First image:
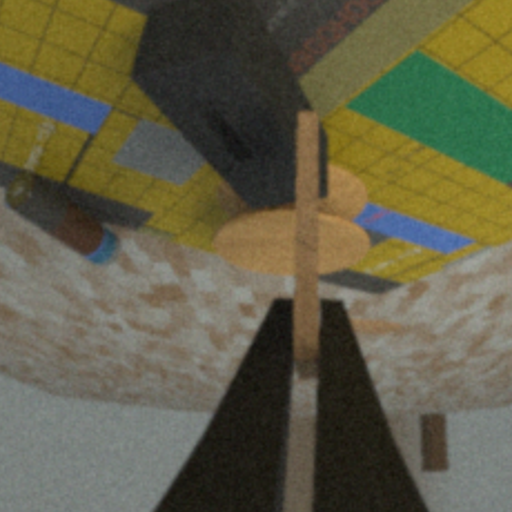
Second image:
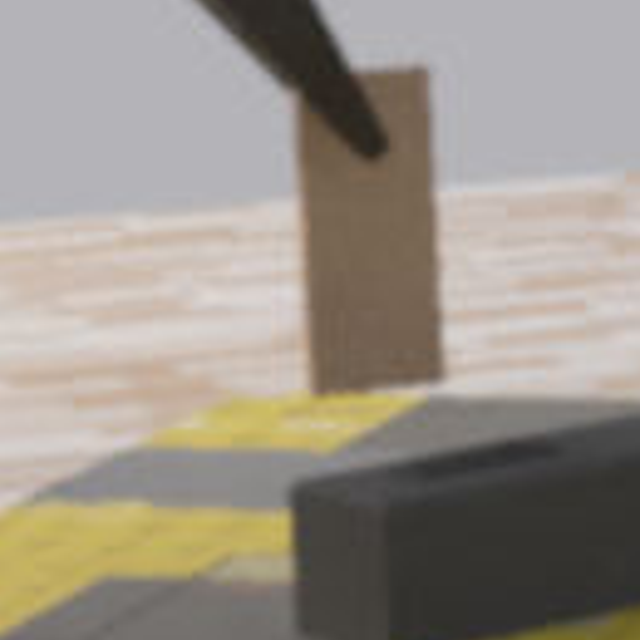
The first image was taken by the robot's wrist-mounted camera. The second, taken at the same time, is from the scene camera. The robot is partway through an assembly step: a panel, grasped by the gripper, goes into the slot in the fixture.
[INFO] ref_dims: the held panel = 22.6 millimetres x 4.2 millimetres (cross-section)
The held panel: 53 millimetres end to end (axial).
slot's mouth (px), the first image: [228, 138]
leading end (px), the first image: [309, 140]
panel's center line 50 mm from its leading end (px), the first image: [307, 357]
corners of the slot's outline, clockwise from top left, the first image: [197, 114], [216, 110], [255, 159], [238, 162]
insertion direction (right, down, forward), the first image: [0.00, -0.83, 0.55]
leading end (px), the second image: [376, 389]
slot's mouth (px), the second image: [474, 452]
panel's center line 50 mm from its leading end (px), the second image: [361, 87]
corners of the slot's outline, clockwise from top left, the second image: [405, 462], [524, 438], [543, 443], [423, 466]
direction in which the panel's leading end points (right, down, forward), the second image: [0.05, 1.00, 0.04]
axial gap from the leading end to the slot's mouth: 8 mm
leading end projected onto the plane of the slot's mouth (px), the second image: [378, 436]
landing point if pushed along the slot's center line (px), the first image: [309, 114]

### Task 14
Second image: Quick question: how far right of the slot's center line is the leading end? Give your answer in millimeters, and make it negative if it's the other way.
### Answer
-15

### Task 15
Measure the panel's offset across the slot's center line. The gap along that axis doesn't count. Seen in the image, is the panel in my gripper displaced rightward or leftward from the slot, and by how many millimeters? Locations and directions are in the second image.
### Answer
Leftward, 15 mm

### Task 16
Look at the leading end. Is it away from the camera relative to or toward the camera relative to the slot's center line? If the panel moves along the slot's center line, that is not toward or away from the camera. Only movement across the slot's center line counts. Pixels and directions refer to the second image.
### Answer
away

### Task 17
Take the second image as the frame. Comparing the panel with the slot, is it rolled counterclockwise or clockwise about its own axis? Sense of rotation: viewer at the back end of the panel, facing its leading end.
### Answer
clockwise

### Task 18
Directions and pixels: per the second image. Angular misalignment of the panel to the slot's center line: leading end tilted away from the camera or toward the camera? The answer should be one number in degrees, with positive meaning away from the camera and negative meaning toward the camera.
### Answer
0.0

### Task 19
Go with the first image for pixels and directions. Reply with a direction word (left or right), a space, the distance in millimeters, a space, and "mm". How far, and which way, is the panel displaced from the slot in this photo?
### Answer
right 20 mm
